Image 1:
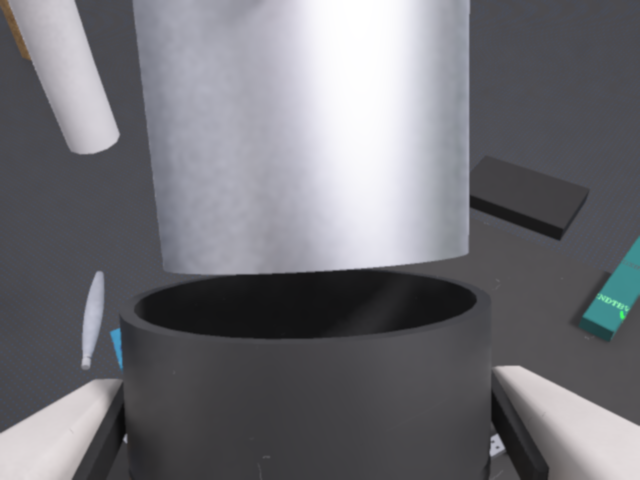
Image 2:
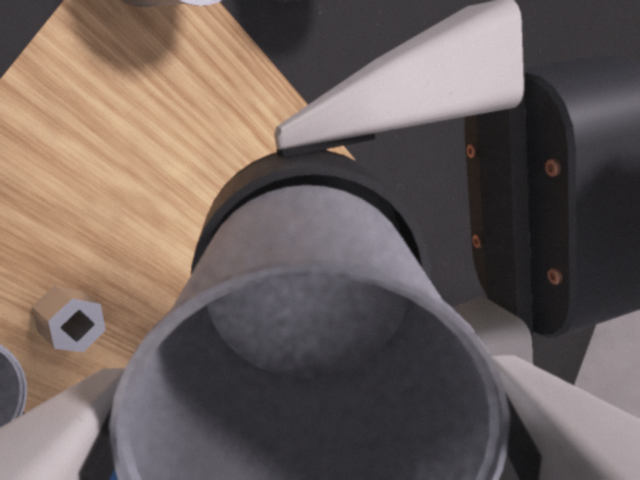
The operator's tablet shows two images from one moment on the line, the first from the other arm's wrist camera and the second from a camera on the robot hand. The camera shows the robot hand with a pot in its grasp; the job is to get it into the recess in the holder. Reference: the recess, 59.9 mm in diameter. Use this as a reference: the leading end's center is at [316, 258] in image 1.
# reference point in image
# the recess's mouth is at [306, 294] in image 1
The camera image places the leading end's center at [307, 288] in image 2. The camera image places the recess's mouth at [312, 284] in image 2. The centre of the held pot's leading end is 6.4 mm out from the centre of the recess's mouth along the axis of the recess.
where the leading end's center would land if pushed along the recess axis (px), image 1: [317, 292]

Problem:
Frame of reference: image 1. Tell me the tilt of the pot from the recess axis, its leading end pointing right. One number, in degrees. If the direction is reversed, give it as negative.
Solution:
1.8

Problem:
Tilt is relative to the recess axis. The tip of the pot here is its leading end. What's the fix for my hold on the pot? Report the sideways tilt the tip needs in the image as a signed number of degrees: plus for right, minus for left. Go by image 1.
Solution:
-1.8°

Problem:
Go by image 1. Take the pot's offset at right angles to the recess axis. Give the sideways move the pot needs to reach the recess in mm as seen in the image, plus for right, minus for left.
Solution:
-2.0 mm

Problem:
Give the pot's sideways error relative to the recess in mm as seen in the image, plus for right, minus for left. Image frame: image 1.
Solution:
+2.0 mm

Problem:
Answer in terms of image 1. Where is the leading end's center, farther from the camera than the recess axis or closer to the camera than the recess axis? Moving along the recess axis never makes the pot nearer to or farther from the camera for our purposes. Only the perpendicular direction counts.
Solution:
farther

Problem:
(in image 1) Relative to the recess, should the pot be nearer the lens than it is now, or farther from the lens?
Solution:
Nearer
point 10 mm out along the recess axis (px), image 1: [305, 239]
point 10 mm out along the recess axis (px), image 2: [315, 299]
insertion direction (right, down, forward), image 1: [0.02, 0.99, 0.10]
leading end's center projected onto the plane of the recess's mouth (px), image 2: [305, 279]

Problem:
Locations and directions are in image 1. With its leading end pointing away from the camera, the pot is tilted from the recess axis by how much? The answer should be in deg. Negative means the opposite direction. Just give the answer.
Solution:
-3.9

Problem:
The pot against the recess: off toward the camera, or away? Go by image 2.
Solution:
toward the camera

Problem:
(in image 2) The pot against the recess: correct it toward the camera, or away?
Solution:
away

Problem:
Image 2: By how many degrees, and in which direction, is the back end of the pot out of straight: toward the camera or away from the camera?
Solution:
1.6°, away from the camera

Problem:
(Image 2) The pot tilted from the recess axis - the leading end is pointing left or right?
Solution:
right

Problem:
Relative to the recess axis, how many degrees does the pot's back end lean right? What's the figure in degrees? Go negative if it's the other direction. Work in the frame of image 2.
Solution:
-4.0
